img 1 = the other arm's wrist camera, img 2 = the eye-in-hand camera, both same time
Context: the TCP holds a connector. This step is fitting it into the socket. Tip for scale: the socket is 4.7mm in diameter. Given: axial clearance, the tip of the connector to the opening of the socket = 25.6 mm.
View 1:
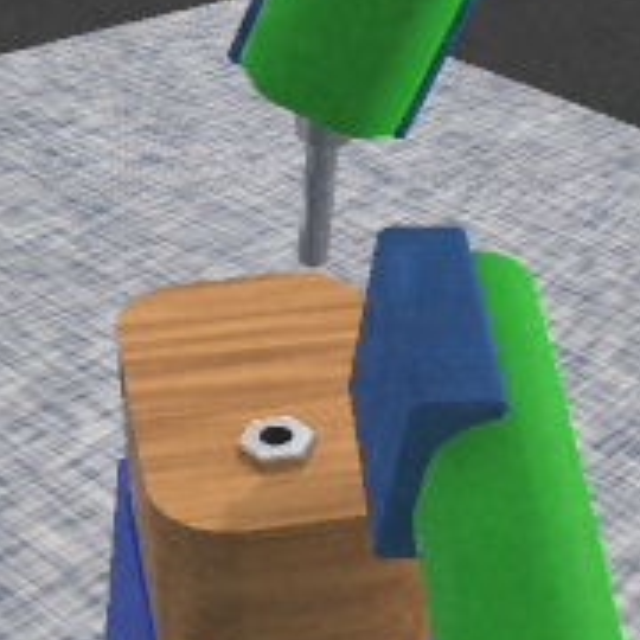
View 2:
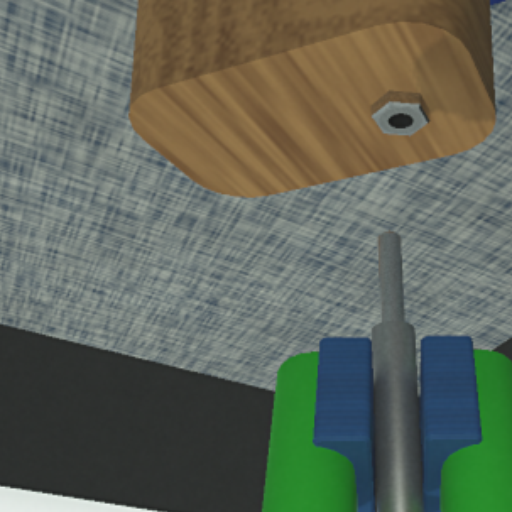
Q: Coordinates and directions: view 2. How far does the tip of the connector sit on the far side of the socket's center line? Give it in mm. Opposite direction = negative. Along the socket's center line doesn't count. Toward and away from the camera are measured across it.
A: -5
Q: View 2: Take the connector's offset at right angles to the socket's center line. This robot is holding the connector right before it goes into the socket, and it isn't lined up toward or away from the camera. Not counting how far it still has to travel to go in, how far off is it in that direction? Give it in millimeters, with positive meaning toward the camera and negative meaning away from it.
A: +5 mm
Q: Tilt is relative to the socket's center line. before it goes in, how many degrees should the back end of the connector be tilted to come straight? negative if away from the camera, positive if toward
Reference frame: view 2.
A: -6°
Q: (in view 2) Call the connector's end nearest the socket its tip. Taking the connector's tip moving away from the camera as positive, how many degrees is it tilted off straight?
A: 6°
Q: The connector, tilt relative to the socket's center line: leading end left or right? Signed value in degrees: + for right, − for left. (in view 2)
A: -1
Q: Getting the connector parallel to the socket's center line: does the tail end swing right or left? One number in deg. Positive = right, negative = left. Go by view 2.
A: -1
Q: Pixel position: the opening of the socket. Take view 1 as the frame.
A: (276, 436)
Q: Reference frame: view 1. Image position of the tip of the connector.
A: (312, 262)
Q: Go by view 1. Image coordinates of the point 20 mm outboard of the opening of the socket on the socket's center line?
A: (272, 307)
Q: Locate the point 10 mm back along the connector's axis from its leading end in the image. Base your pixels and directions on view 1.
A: (318, 192)
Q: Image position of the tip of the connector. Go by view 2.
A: (389, 235)
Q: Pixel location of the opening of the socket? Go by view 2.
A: (400, 120)
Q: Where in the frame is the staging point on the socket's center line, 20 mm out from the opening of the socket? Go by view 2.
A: (402, 219)
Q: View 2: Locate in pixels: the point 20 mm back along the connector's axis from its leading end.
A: (393, 341)
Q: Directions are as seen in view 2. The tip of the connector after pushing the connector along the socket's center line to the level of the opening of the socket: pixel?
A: (387, 104)
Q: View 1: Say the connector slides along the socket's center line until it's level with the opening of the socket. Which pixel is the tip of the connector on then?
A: (314, 428)
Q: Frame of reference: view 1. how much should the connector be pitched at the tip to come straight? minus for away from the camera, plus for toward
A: +2°
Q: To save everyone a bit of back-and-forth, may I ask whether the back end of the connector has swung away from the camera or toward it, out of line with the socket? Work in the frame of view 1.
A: Toward
